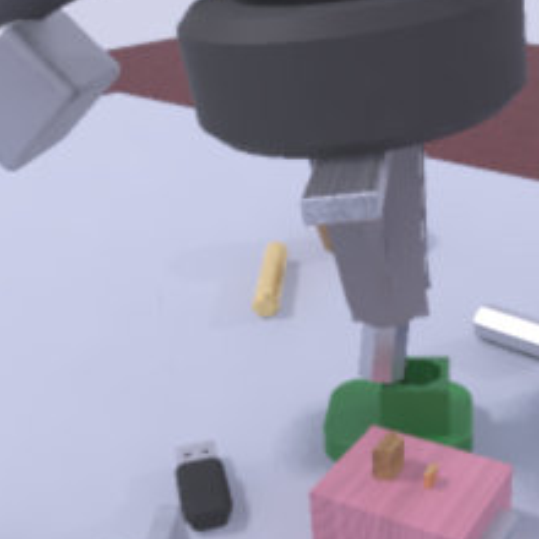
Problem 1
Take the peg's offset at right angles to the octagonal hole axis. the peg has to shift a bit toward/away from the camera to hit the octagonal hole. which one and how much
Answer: away, 4 mm

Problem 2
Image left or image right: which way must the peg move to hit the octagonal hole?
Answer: Image right

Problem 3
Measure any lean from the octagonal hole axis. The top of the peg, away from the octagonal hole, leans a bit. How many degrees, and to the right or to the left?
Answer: 6° to the right

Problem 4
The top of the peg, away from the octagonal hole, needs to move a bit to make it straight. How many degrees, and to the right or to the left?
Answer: 6° to the left

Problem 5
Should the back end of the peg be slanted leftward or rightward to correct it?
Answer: It should be slanted leftward.
